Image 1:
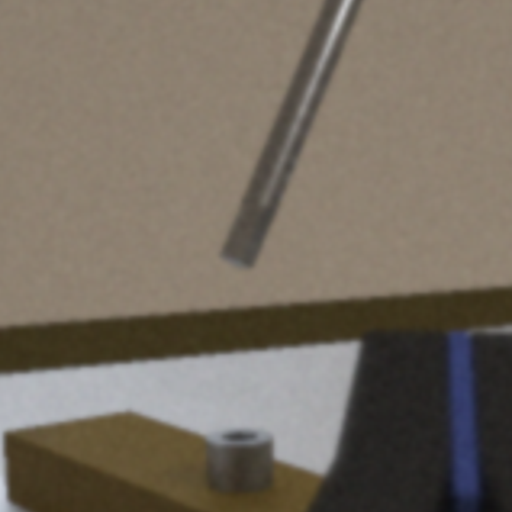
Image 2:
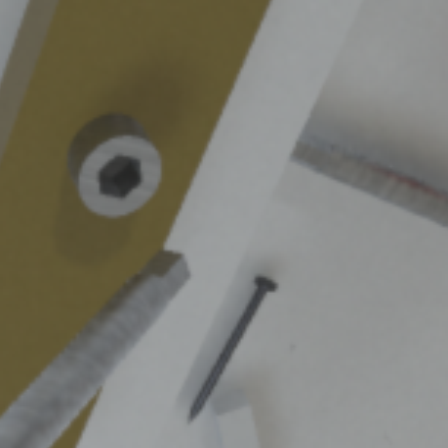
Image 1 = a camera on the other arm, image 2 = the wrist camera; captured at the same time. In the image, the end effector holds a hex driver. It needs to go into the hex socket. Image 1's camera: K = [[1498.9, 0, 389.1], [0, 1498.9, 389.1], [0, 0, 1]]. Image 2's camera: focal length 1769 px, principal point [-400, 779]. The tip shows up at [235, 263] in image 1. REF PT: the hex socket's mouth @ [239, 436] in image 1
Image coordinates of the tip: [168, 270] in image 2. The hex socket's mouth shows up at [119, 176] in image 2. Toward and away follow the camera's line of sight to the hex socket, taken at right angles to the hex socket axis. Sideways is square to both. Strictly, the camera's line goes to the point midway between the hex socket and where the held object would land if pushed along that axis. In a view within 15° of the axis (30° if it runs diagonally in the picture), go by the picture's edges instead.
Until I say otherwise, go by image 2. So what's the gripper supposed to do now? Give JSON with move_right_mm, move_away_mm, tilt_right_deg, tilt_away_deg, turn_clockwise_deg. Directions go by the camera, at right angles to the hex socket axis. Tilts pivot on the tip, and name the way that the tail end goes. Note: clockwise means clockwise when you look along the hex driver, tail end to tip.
{"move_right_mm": 0.1, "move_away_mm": 0.0, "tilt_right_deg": 23, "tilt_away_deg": 21, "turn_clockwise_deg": 12}
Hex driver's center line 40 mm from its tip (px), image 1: [323, 50]
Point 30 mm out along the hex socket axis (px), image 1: [235, 259]
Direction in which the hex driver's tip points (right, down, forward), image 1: [-0.35, 0.92, -0.18]
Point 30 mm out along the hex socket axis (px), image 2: [170, 271]
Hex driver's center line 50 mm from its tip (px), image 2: [31, 424]
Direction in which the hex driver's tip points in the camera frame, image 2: [0.51, -0.53, 0.68]
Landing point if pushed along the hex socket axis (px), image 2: [119, 177]
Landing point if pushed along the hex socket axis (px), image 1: [239, 436]
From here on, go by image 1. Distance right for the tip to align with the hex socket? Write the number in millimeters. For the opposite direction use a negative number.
0.0
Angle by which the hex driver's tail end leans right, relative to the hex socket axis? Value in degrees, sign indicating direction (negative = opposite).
23
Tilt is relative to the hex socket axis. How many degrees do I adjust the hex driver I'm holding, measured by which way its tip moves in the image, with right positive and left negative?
23°
